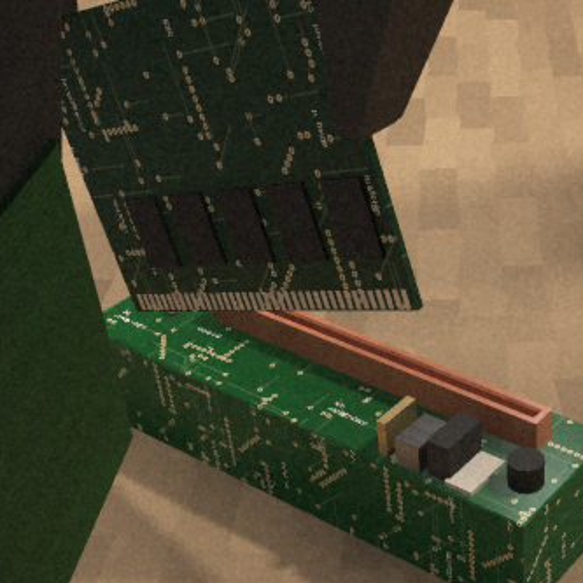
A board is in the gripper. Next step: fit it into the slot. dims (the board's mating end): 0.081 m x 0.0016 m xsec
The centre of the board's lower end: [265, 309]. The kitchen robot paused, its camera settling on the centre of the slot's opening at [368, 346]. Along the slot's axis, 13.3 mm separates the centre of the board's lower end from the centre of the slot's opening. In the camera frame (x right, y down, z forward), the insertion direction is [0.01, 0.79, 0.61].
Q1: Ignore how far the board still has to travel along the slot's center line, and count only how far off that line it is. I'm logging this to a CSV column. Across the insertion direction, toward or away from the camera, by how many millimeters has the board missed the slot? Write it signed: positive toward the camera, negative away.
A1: 3
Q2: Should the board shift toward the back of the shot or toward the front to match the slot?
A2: Toward the back
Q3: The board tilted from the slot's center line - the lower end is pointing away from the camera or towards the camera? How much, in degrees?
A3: towards, 16 degrees
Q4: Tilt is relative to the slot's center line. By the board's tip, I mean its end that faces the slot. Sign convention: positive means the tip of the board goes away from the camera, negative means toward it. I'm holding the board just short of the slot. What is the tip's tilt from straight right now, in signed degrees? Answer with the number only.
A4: -16
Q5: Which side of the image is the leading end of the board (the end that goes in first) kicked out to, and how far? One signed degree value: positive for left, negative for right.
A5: -11°
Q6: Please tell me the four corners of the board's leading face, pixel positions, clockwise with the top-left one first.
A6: [142, 311], [148, 308], [415, 307], [410, 311]
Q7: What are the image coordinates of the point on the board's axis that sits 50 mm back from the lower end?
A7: [171, 47]
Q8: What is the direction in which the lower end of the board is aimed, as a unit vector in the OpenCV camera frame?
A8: [0.25, 0.88, 0.40]
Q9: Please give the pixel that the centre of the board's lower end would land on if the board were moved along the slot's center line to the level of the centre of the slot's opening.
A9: [274, 366]
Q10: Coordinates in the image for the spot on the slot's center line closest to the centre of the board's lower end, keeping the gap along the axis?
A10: [363, 290]
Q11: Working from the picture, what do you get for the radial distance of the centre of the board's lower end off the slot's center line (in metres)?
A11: 0.019 m
